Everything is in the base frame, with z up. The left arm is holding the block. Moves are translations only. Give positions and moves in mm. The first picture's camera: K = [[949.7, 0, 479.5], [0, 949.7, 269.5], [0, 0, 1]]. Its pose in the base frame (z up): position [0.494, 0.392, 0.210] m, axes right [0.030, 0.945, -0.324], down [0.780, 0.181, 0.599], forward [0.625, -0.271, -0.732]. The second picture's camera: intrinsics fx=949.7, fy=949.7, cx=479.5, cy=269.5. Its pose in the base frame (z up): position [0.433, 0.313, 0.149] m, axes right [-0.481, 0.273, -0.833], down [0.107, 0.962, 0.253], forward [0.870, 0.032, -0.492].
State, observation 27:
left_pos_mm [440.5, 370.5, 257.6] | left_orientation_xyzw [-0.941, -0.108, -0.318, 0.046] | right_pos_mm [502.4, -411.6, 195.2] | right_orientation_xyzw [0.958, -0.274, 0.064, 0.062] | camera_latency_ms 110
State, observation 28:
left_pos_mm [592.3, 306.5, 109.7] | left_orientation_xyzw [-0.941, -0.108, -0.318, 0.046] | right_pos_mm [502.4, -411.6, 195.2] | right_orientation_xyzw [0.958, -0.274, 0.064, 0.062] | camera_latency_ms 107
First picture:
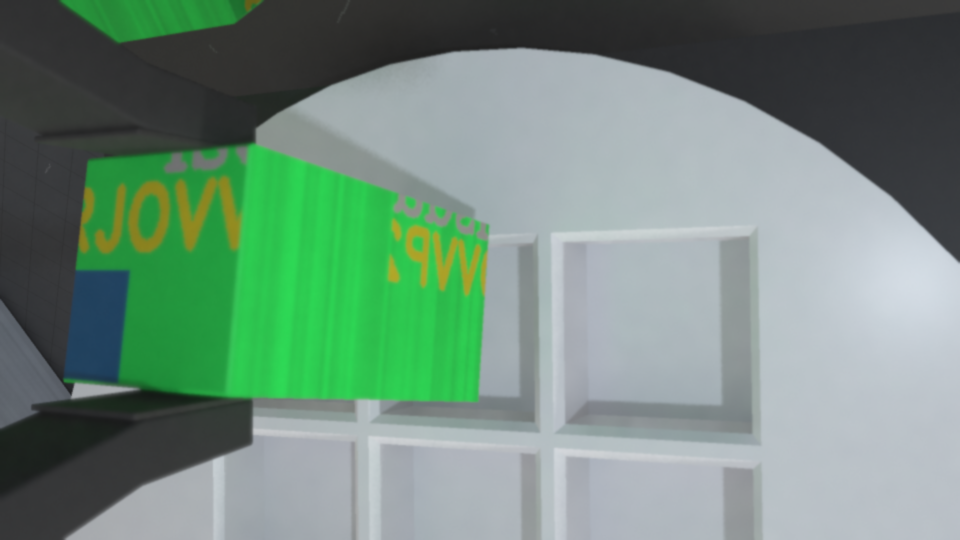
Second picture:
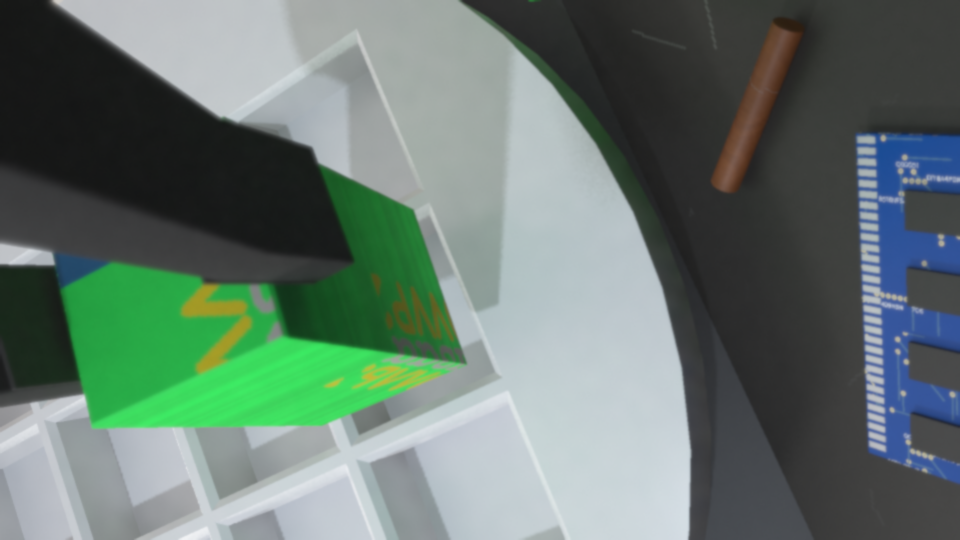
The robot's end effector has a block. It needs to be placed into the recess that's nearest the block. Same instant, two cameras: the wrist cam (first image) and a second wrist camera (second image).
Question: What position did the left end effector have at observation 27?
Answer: [440.5, 370.5, 257.6]
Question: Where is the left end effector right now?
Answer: [592.3, 306.5, 109.7]
